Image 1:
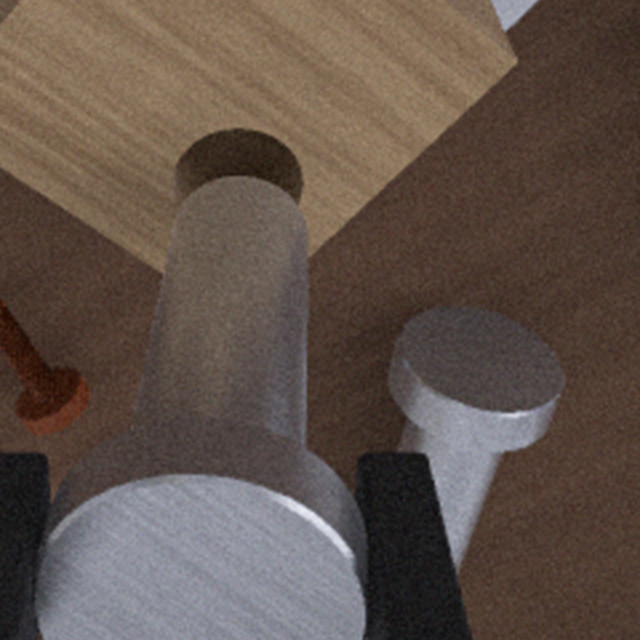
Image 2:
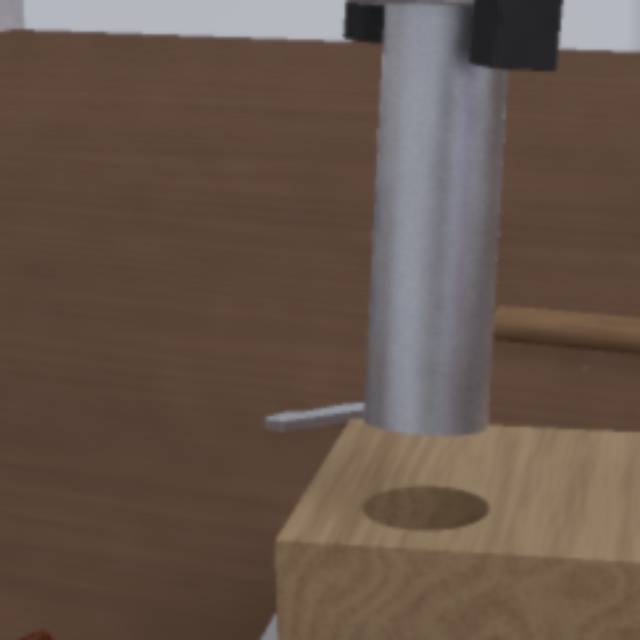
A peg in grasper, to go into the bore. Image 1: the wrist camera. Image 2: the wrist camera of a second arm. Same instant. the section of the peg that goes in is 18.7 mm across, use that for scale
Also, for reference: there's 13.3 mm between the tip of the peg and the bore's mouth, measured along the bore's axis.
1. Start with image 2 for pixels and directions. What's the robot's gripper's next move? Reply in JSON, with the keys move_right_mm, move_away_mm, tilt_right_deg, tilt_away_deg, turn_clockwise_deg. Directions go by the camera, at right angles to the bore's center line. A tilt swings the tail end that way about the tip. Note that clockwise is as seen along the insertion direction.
{"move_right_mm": 0.0, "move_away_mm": 0.1, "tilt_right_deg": -4, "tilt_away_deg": -7, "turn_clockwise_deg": 0}
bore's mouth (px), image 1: (237, 185)
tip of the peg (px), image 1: (240, 237)
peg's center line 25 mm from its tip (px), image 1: (229, 334)
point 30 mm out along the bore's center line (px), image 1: (242, 311)
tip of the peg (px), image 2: (425, 423)
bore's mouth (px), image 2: (425, 507)
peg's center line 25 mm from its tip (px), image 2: (434, 257)
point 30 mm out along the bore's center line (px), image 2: (424, 315)
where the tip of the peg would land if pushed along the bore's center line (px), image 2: (426, 507)
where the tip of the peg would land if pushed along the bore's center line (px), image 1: (238, 185)

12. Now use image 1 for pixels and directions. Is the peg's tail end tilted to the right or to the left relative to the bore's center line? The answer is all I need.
left
